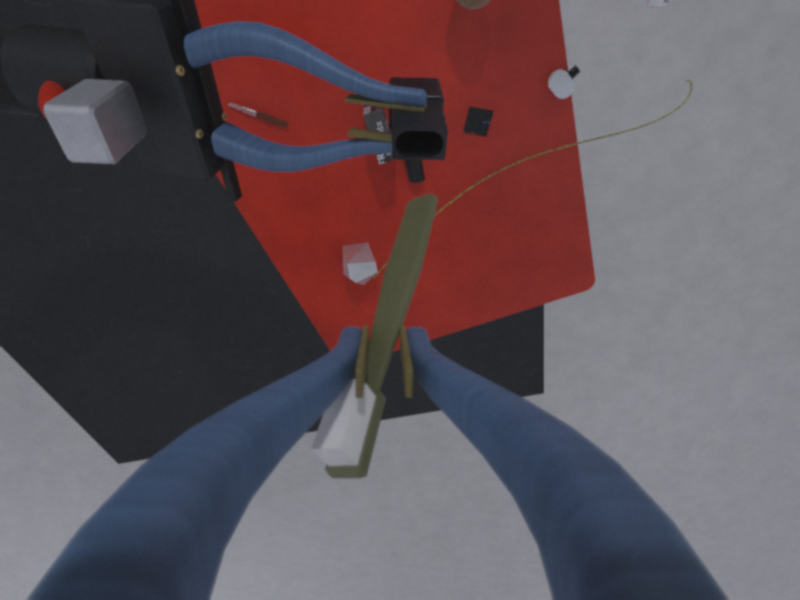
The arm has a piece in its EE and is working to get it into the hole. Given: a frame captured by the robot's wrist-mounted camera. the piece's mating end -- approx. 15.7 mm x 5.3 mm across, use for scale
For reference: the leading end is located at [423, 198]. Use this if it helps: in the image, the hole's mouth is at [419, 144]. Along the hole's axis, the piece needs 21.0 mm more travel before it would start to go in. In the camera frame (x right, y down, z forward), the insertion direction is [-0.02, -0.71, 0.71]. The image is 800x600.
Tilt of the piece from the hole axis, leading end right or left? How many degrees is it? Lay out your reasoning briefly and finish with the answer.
Leading end at [423, 198]
50 mm back along its center line: [404, 264]
If it were straight, that would be at [431, 266]
The difference has a component of 26.0 px left
At about 2.5 px/mm, that's 26.0 / 2.5 = 10.4 mm
Its rear end leans asin(10.4 / 50) = 12° that way, so its leading end points right
=> Right, 12°

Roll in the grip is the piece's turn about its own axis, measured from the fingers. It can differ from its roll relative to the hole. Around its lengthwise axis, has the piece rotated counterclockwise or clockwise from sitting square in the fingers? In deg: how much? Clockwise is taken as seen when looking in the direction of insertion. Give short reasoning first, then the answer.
Across its leading end, its midline runs from [414, 200] to [432, 195]
Square in the fingers, that would run from [414, 196] to [433, 199]
So it's rolled about 26° counterclockwise
=> Counterclockwise, 26°

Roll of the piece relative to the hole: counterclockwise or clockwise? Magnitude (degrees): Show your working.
Across its leading end, its midline runs from [414, 200] to [432, 195]
Matched to the hole, that would run from [413, 196] to [433, 199]
So it's rolled about 26° counterclockwise
=> Counterclockwise, 26°

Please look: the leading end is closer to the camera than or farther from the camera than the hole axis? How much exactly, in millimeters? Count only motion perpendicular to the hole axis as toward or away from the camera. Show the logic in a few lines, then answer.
Leading end at [423, 198], hole at [419, 144]
Gap along the axis ≈ 21.0 mm
Pushed straight in, it lands at [421, 176]
Its miss has a component of 31.5 px farther from the camera
Scale that way ≈ 1.85 px/mm
Offset = 31.5 / 1.85 = 17.0 mm
=> Farther, 17.0 mm

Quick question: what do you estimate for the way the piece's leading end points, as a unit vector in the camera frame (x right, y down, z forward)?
[0.19, -0.70, 0.69]
